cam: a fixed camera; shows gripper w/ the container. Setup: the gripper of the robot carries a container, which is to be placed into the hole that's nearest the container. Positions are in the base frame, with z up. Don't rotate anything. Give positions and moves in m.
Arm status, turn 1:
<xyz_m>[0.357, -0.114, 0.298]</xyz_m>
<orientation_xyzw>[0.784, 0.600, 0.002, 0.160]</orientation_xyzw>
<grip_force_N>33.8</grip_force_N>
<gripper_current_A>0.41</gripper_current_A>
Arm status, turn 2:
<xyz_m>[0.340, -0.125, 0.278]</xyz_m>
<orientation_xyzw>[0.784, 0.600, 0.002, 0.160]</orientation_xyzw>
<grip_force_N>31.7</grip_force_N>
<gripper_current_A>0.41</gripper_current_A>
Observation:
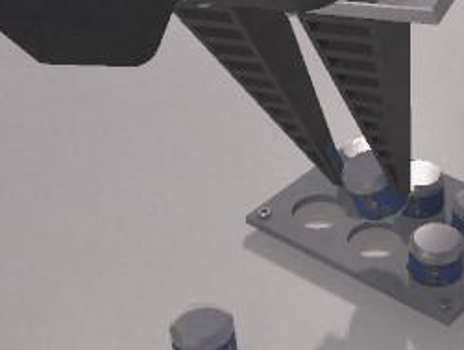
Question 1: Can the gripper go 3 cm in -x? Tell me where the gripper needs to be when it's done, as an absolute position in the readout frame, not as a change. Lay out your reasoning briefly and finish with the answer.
Now at [0.340, -0.125, 0.278]
Move by [-0.030, 0.000, 0.000]
x: 0.340 - 0.030 = 0.310
y: -0.125 + 0.000 = -0.125
z: 0.278 + 0.000 = 0.278
=> [0.310, -0.125, 0.278]
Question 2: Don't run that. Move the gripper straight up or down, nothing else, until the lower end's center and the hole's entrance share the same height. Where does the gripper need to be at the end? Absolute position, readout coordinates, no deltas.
[0.340, -0.125, 0.260]
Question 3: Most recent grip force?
31.7 N
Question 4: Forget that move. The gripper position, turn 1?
[0.357, -0.114, 0.298]
